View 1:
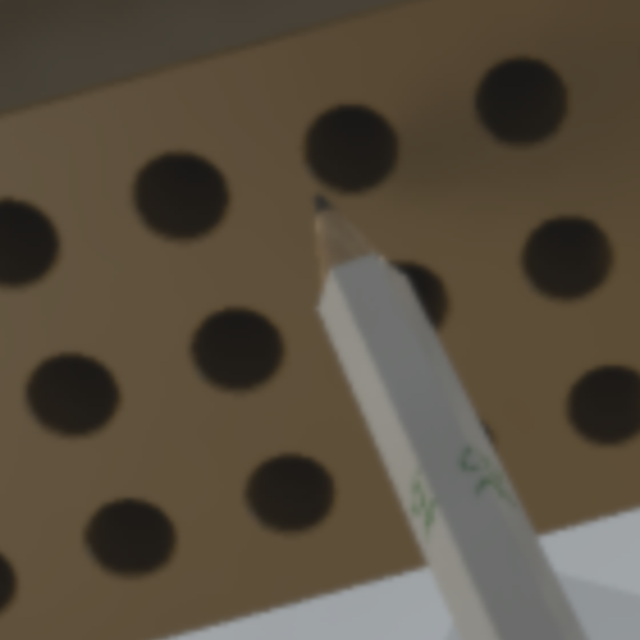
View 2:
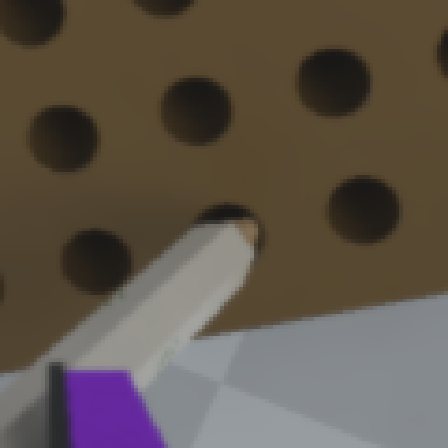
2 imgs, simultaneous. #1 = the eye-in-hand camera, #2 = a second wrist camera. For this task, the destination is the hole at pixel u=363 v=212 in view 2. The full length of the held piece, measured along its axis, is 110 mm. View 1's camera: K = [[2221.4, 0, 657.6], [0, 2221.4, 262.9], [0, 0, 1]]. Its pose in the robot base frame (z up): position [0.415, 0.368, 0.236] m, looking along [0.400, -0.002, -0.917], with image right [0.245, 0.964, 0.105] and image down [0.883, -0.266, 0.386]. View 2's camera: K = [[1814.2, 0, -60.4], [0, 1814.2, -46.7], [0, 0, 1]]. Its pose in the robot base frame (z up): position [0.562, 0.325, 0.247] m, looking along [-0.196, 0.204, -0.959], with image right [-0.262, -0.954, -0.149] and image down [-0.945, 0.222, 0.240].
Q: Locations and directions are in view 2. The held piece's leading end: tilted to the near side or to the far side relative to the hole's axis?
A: far side

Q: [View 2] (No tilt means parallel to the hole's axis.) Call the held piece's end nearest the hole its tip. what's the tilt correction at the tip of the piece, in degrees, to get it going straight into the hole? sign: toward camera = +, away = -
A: +11°

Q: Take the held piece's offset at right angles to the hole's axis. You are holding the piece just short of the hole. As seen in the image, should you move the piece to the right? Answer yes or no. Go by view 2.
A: Yes

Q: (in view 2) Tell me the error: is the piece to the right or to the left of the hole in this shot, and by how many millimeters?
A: To the left, 12.3 millimeters

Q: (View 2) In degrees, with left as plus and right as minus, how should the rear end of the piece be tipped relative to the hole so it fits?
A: -13°
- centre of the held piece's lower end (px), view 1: (318, 197)
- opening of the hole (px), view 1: (181, 197)
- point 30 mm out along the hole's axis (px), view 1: (145, 335)
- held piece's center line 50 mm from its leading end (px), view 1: (472, 528)
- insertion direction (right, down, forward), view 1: [-0.10, -0.39, 0.92]
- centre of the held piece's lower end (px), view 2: (255, 221)
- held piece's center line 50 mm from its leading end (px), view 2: (129, 340)
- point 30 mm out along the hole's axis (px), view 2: (385, 325)
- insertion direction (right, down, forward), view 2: [0.15, -0.24, 0.96]
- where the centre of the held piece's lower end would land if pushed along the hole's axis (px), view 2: (254, 212)
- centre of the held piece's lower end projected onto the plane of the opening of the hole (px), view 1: (319, 187)

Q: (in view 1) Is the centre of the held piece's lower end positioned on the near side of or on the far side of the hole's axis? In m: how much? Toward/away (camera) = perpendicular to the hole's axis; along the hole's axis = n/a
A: near side, 0.0033 m

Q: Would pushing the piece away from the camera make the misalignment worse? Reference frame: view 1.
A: No
